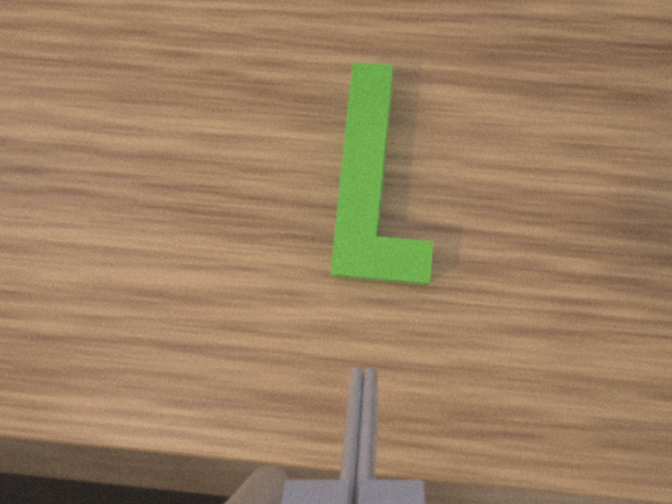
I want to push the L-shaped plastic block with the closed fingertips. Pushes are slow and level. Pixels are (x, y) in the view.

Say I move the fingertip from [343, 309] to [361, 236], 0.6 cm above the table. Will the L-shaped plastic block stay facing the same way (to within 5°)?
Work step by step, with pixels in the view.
In the view, it goes mostly up.
The center of mass is at [371, 190].
The push's line passes through the center of mass.
Pushing up, through the center of mass, slides it with almost no turn.
Answer: Yes.
